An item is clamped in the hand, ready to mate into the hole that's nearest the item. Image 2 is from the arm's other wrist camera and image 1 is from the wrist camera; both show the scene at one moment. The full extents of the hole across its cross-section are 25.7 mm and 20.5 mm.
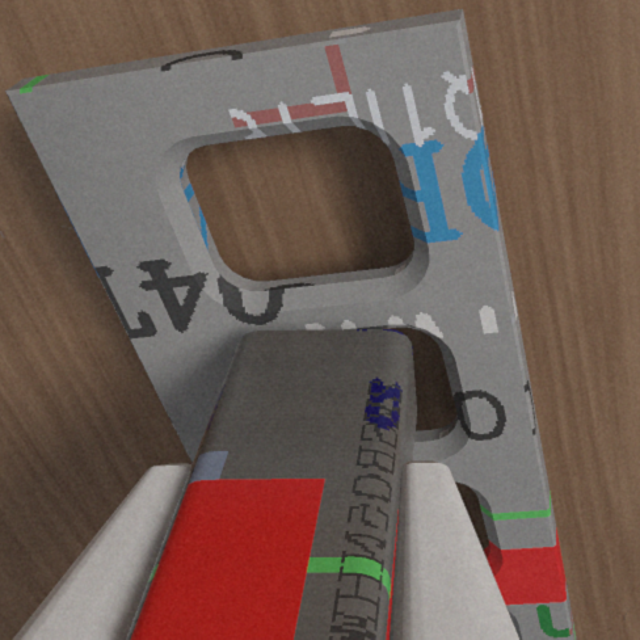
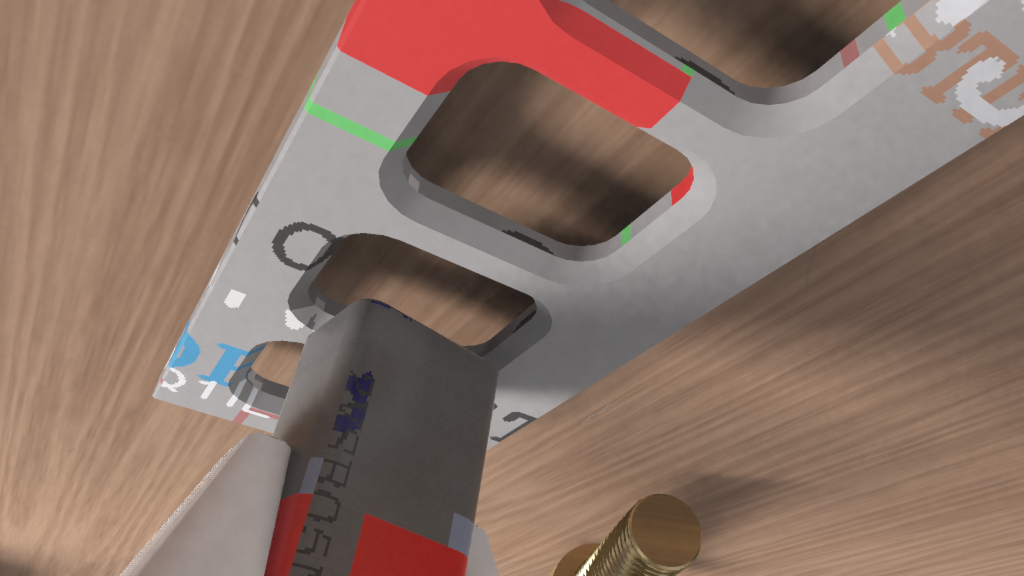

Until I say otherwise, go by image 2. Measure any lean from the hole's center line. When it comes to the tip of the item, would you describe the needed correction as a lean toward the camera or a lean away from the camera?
Toward

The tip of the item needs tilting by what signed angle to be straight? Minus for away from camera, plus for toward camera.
+2°

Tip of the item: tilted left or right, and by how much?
Right by 3°

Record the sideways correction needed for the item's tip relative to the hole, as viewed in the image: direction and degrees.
Left, 3°

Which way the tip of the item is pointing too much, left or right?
It points too much to the right.

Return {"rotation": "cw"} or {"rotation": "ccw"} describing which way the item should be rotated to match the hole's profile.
{"rotation": "ccw"}

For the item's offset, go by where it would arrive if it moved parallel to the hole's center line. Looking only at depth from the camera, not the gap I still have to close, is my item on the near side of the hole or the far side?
It's on the far side.

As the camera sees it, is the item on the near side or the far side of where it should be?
the far side

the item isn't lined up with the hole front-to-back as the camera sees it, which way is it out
back, away from the camera

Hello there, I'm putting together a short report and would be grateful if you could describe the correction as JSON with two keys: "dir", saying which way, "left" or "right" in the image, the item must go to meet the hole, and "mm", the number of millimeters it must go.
{"dir": "right", "mm": 1.0}

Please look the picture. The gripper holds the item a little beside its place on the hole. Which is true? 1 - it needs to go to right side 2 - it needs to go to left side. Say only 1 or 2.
1
